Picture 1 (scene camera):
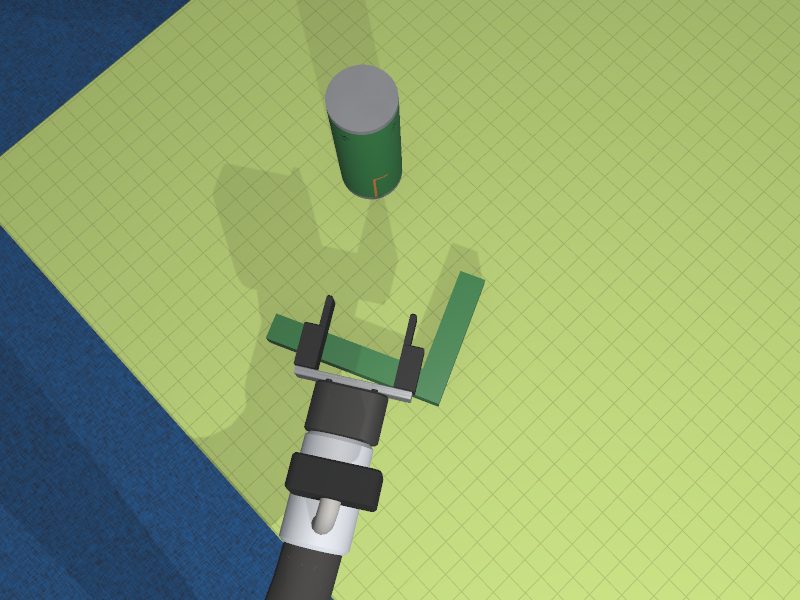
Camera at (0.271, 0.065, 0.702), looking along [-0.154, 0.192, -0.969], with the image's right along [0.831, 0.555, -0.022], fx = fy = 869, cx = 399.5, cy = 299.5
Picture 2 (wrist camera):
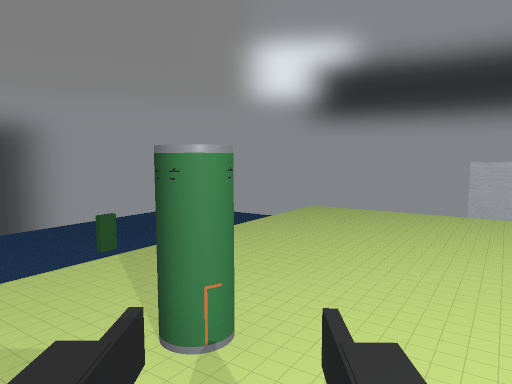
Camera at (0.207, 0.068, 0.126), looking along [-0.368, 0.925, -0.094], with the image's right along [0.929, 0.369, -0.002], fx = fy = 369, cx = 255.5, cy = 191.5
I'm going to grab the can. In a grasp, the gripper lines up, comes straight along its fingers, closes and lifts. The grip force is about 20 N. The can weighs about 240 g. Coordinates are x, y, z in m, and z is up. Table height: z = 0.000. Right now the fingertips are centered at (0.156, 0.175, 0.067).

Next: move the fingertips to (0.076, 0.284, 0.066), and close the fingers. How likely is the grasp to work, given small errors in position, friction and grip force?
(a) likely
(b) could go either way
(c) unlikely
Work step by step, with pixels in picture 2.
Open fingertips: (153, 244) and (238, 244)
Their height above the table: 0.066 m
Way in: clear.
The fingers overlap it by 0.023 m from their tips.
Width at the pads: 0.051 m
Once gripped, the pads press on it about 10° from head-on.
Weight: about 240 g
Center of mass: (195, 242)
The pads can hold that.
Answer: a

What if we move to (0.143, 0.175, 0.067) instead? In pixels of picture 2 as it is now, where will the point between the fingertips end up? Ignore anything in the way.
(198, 329)

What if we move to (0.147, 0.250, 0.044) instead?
(277, 311)
